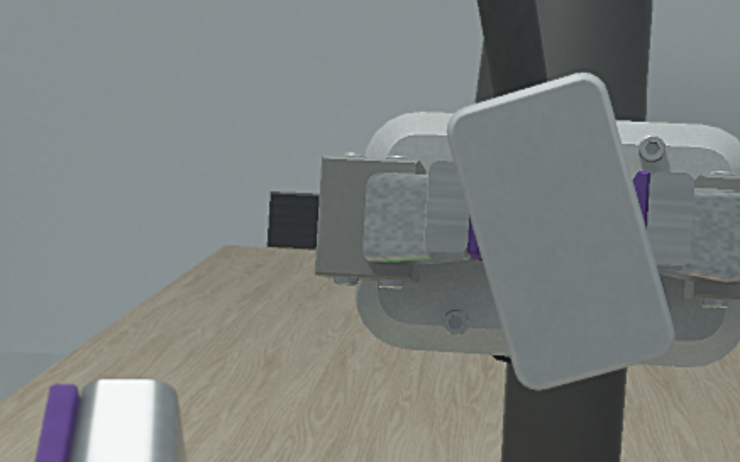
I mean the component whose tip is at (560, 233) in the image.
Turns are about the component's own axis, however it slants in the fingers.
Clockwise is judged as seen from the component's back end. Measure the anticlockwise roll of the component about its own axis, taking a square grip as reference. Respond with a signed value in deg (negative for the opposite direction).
-19
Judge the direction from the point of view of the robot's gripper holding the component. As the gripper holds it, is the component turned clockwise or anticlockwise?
Clockwise
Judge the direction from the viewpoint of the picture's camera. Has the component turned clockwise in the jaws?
No
